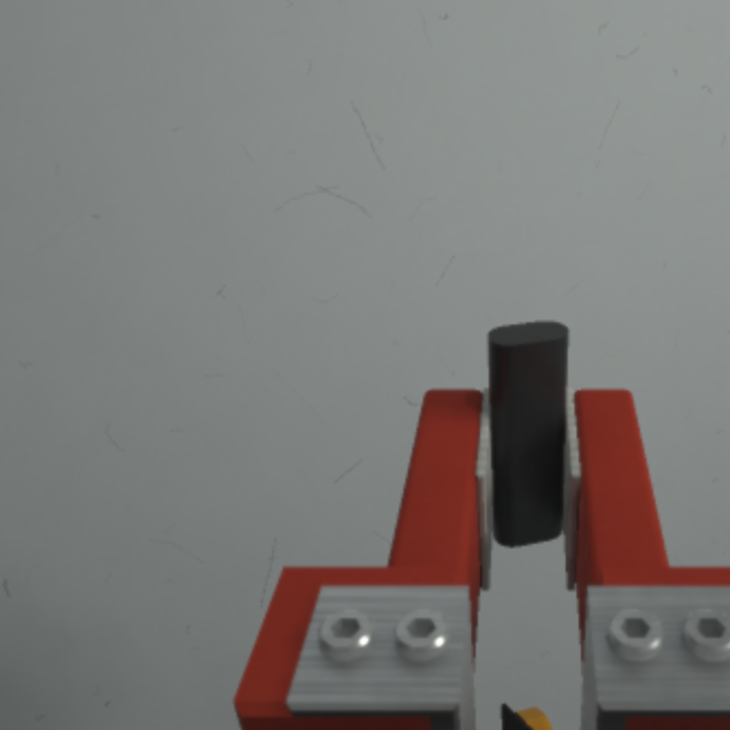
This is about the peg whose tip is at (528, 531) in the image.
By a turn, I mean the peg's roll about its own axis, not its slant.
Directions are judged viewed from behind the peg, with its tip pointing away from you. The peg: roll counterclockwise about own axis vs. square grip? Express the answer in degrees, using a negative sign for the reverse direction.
17
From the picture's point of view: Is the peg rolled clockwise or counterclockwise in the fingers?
counterclockwise
